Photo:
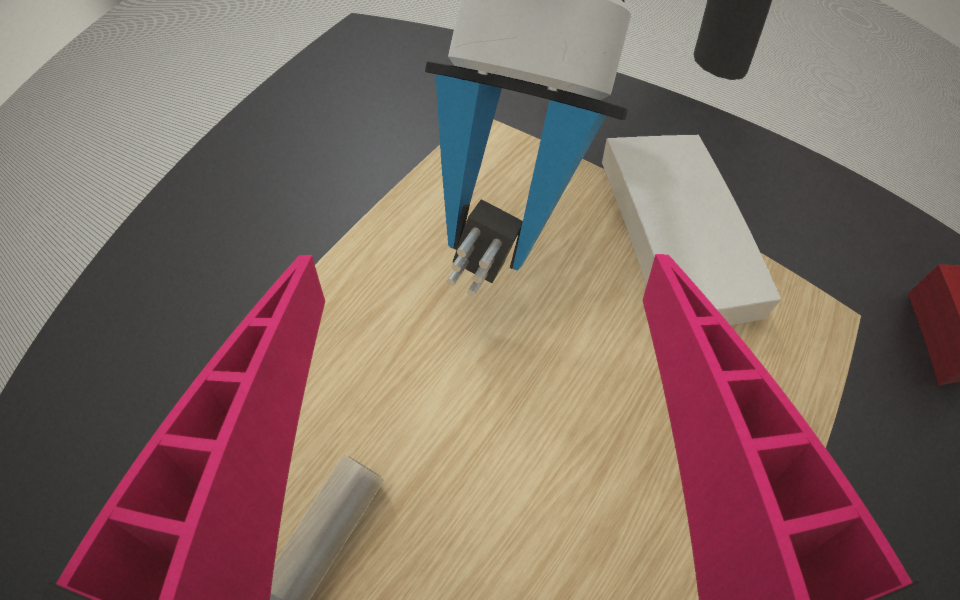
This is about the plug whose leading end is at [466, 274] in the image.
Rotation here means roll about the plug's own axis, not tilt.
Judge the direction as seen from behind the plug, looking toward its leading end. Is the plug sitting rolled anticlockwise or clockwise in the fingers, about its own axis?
Anticlockwise
